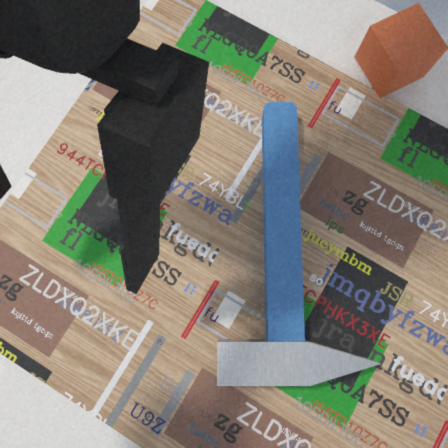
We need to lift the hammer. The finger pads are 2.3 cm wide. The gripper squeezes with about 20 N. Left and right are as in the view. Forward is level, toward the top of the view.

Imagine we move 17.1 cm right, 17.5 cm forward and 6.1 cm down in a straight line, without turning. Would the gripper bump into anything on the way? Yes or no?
Yes
